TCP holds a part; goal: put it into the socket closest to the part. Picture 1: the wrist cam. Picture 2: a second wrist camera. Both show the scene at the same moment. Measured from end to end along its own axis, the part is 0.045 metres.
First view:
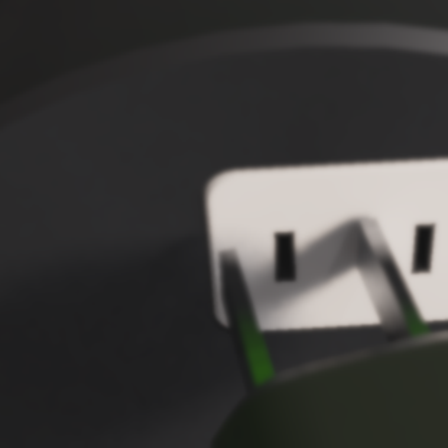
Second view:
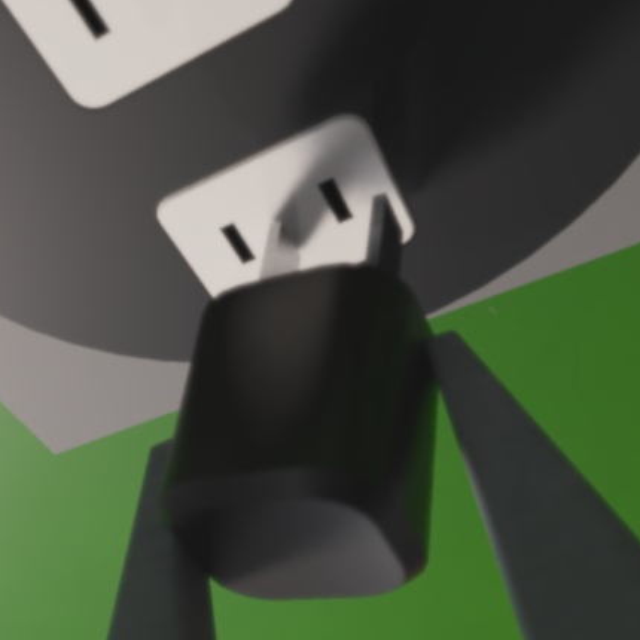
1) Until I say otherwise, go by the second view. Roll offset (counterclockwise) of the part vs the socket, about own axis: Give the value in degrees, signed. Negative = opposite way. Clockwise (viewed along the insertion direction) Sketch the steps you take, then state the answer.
Across its tip, its midline runs from [280, 240] to [395, 210]
Matched to the socket, that would run from [280, 240] to [394, 209]
So it's rolled about 1° clockwise
Final answer: -1
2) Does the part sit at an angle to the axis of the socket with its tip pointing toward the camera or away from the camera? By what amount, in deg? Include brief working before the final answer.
If it were straight, the part would be seen about 40° from end-on
It's seen about 43° from end-on
Its tail end leans 43 - 40 = 3° away from the camera, so its tip points toward the camera
Final answer: toward, 3 deg
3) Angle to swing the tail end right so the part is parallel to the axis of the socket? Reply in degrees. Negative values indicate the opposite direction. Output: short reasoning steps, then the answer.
Tip at [335, 225]
30 mm back along its center line: [305, 425]
If it were straight, that would be at [369, 415]
The difference has a component of 64.9 px left
At about 10.2 px/mm, that's 64.9 / 10.2 = 6.4 mm
Its tail end leans asin(6.4 / 30) = 12° that way, so its tip points right
Final answer: 12
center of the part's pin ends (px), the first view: [297, 254]
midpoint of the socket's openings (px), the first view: [354, 253]
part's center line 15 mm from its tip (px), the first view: [351, 403]
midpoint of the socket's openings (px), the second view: [285, 223]
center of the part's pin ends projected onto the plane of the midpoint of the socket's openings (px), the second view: [334, 217]
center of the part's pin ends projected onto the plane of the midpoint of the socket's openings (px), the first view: [295, 240]
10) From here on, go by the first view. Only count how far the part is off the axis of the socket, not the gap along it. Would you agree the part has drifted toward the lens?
Yes
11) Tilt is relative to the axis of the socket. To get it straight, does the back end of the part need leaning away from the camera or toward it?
Toward the camera
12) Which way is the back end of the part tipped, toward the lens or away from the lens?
Away from the lens
